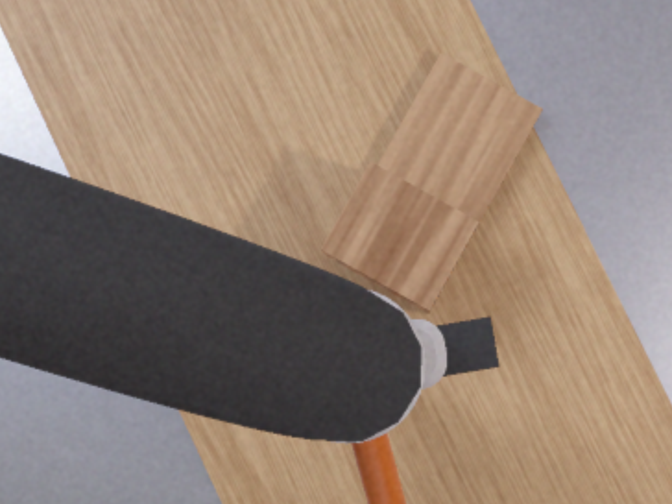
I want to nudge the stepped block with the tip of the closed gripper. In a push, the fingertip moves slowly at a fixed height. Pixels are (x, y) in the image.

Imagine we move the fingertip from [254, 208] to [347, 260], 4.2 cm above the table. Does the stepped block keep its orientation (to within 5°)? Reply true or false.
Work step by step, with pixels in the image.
In the image, it goes mostly right.
The center of mass is at [413, 217].
The push's line passes below the center of mass.
Pushing right, below the center of mass, turns it counterclockwise.
Answer: false
